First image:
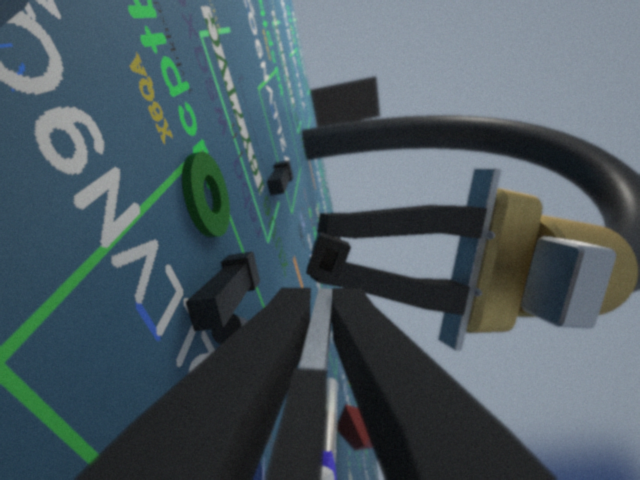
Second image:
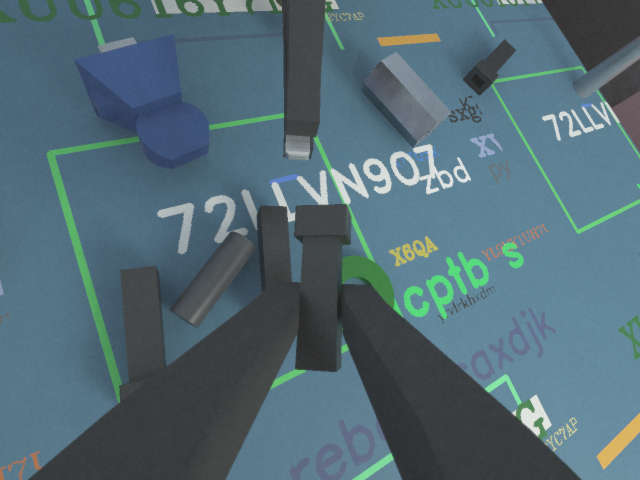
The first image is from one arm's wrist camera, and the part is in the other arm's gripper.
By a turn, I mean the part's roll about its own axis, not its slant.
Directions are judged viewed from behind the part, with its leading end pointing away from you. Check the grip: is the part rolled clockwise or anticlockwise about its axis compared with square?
anticlockwise

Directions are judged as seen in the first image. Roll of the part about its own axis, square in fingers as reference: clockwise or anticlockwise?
clockwise

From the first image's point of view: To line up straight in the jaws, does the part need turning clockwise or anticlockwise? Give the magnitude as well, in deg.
anticlockwise, 11°
